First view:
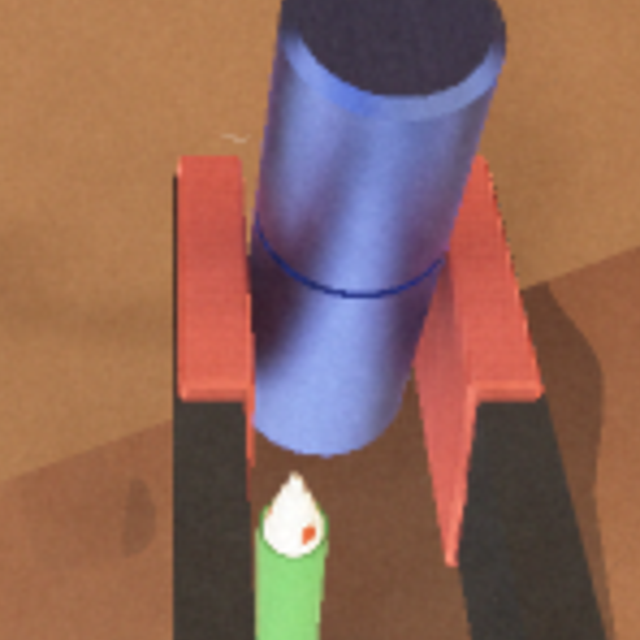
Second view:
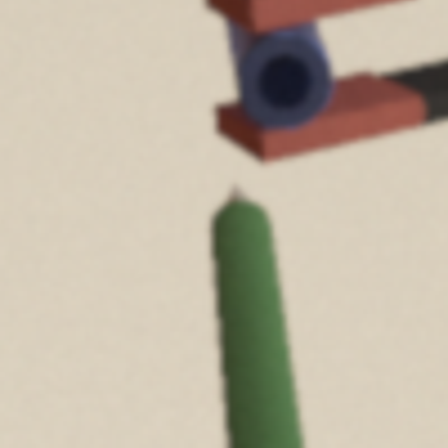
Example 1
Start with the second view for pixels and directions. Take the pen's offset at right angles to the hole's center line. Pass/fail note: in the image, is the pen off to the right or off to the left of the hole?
Off to the left
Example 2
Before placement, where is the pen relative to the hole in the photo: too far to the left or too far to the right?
It's too far to the left.
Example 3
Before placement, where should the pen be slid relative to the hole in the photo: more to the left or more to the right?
It should be slid more to the right.
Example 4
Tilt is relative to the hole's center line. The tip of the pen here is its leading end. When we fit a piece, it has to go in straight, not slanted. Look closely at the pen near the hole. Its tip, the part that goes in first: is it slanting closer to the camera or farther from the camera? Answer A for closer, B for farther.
A
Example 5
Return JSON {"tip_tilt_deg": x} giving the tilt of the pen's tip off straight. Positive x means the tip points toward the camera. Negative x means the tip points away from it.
{"tip_tilt_deg": 3.7}
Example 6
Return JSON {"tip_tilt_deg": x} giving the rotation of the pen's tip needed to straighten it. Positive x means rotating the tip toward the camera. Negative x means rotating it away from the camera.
{"tip_tilt_deg": -3.7}
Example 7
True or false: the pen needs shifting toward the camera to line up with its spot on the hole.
True
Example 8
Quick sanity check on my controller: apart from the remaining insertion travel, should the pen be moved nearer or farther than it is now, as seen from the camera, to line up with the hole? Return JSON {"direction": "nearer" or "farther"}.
{"direction": "nearer"}
